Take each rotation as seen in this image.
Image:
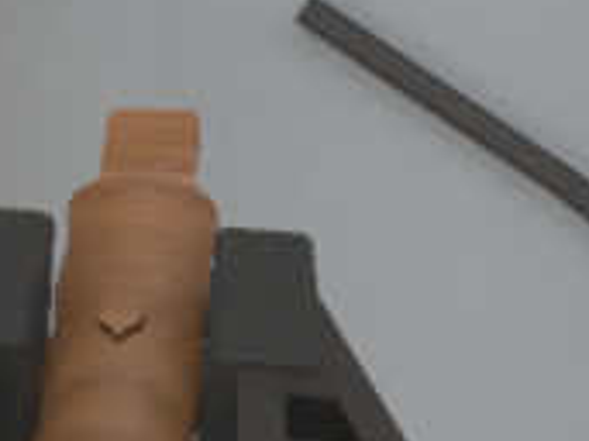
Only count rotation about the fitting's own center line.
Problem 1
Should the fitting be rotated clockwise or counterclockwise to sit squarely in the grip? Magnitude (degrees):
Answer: clockwise, 5 deg
